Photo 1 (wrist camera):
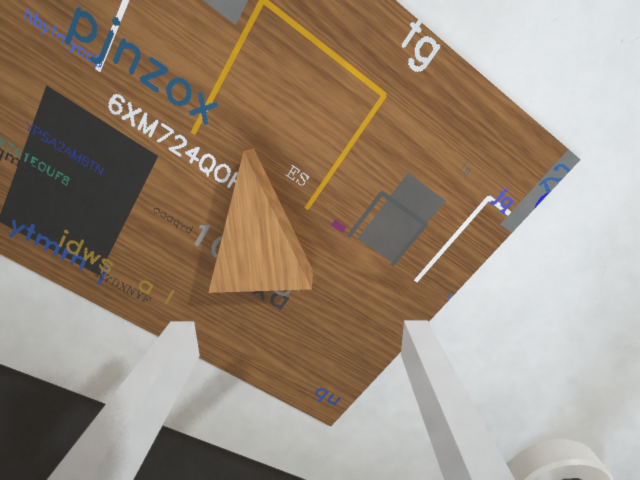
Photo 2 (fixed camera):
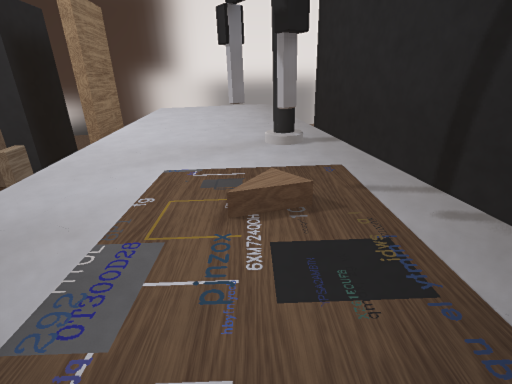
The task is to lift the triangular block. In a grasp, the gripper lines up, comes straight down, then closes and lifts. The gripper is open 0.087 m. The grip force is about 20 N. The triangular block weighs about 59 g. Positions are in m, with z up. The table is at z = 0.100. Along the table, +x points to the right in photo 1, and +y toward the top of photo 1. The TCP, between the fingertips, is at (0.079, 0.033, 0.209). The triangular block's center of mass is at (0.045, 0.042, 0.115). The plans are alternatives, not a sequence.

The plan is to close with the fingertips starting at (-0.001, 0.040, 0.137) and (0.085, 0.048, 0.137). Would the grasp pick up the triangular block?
No

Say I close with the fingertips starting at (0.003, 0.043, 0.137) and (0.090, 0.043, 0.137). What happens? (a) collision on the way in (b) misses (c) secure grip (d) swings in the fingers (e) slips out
b

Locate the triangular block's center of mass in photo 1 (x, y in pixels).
(259, 241)

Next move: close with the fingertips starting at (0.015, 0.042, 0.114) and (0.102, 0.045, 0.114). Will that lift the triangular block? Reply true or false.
true

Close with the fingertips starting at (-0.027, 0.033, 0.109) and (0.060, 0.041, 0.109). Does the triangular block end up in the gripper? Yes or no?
No

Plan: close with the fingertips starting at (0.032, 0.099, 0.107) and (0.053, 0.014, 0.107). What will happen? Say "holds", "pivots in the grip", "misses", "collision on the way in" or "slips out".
collision on the way in

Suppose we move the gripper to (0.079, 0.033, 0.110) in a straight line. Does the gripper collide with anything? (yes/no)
yes

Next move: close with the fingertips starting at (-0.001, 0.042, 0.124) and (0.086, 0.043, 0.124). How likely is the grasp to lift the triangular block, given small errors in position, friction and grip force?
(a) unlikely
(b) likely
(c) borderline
b
